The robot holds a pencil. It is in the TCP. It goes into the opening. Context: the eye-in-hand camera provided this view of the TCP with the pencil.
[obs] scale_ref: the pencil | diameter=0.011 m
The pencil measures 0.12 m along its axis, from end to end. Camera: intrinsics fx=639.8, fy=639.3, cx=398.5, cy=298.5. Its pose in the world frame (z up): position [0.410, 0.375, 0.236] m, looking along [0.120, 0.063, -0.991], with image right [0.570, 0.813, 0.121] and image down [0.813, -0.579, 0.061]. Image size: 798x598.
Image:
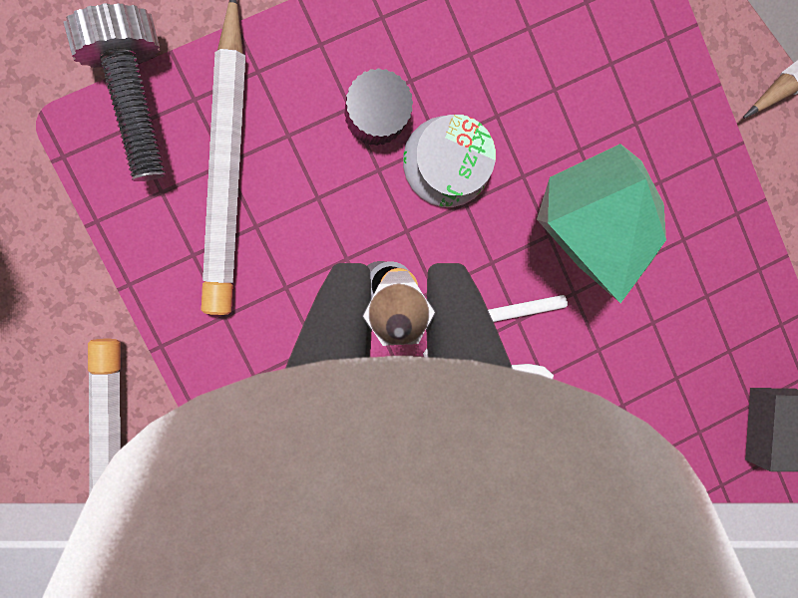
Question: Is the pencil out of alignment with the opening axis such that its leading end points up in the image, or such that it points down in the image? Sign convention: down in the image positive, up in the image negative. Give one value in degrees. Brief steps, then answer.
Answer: Leading end at (398, 286)
50 mm back along its center line: (398, 296)
If it were straight, that would be at (425, 295)
The difference has a component of 0.8 px down in the image
At about 4.41 px/mm, that's 0.8 / 4.41 = 0.2 mm
Its rear end leans asin(0.2 / 50) = 0° that way
Answer: 0
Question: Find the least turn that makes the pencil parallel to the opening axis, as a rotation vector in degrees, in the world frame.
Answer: [-6, 4, 0]
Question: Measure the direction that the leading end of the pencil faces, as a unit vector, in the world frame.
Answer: [0.07, 0.10, -0.99]
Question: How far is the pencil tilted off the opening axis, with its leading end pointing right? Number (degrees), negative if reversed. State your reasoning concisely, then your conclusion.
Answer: Leading end at (398, 286)
50 mm back along its center line: (398, 296)
If it were straight, that would be at (425, 295)
The difference has a component of 26.5 px left
At about 4.37 px/mm, that's 26.5 / 4.37 = 6.1 mm
Its rear end leans asin(6.1 / 50) = 7° that way, so its leading end points right
Answer: 7
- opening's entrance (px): (390, 285)
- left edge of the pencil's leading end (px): (384, 286)
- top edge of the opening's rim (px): (390, 266)
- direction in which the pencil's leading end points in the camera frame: [0.00, -0.07, 1.00]
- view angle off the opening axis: 7°
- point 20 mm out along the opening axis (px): (397, 288)
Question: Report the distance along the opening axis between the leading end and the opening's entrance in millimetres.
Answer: Hard to tell from nearly end-on: roughly 12 to 34 mm. A look from the side would settle it.
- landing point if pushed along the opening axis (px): (392, 283)
